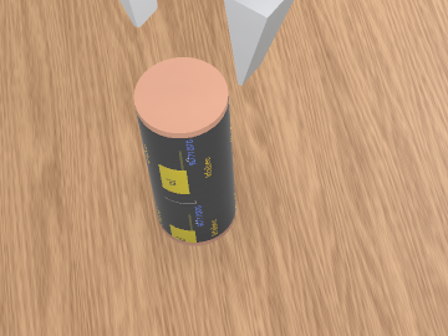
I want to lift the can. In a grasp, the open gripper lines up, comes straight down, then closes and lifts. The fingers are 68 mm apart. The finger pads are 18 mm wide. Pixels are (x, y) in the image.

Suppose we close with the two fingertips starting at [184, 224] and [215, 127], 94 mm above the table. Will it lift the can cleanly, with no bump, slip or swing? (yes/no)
no
